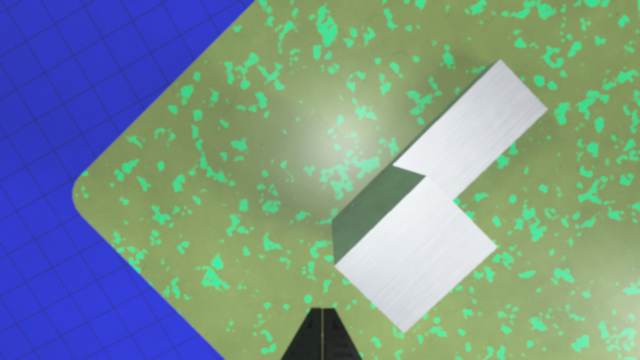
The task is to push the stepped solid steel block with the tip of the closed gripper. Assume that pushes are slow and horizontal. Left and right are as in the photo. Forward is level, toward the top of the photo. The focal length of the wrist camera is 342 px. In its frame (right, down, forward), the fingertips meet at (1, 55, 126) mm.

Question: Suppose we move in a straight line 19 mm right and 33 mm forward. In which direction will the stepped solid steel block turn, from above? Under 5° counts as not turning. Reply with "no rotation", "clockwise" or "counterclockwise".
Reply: clockwise

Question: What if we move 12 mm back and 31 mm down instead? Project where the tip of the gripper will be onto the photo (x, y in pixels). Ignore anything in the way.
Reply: (323, 318)

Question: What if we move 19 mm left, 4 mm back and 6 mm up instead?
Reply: (269, 347)

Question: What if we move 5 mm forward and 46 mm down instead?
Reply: (323, 270)

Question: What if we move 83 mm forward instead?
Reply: (322, 98)

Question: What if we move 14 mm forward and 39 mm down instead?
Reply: (323, 258)

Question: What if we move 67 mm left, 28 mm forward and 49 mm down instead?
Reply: (190, 224)
